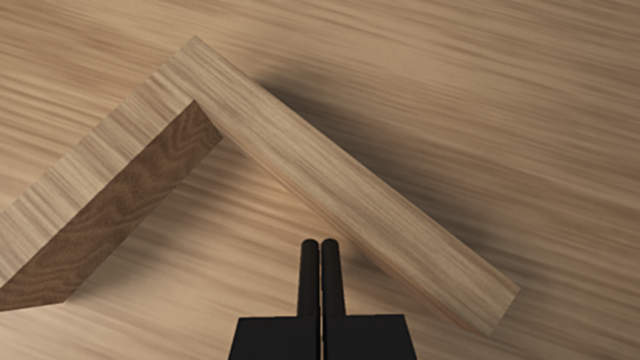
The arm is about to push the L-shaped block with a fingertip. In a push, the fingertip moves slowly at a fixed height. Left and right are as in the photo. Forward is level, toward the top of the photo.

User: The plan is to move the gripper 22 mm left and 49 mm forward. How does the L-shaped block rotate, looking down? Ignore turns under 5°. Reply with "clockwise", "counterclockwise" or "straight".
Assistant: counterclockwise
